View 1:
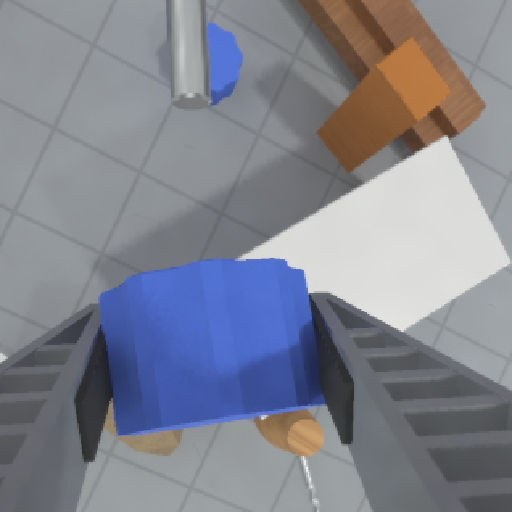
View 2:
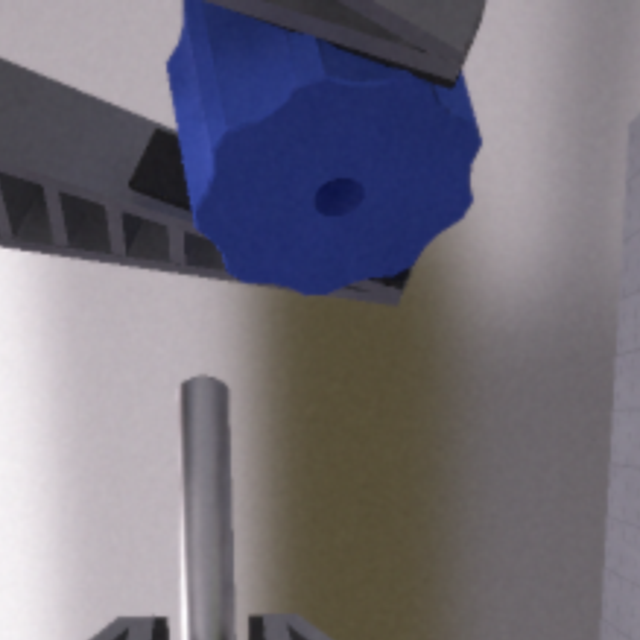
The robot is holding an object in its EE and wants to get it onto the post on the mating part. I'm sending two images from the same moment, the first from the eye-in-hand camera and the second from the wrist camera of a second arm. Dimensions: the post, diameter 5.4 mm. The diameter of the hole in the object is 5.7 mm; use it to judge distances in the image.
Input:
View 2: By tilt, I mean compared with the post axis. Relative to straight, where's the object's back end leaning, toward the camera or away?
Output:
It's leaning away from the camera.
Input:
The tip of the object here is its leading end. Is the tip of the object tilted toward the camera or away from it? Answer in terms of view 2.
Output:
toward
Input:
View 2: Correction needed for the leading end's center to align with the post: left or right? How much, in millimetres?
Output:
15.3 mm left
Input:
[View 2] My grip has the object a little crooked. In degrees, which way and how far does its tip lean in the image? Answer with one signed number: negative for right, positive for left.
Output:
-8°
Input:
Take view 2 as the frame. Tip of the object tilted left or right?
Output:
Right
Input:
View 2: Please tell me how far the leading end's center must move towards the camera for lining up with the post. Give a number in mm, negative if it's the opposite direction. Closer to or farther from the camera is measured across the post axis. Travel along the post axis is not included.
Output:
1.0
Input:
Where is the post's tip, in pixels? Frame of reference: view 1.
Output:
(191, 104)
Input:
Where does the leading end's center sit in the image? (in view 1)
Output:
(203, 287)
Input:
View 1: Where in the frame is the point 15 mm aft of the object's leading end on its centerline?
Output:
(217, 380)
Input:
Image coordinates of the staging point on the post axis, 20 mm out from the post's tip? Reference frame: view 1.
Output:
(200, 253)
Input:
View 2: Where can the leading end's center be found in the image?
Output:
(339, 197)
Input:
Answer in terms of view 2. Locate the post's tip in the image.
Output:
(203, 387)
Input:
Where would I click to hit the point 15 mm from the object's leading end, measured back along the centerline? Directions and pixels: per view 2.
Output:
(314, 92)
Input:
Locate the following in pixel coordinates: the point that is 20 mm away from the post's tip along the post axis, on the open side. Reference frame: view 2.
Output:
(199, 220)
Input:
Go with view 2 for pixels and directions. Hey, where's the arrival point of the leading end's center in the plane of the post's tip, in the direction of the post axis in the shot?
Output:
(349, 386)
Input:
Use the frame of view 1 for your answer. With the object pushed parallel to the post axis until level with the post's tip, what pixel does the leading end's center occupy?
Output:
(194, 141)
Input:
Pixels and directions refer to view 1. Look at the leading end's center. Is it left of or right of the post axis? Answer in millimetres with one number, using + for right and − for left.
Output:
0.2
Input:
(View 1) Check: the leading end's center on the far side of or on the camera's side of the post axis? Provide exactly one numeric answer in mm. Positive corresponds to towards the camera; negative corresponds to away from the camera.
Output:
-15.3
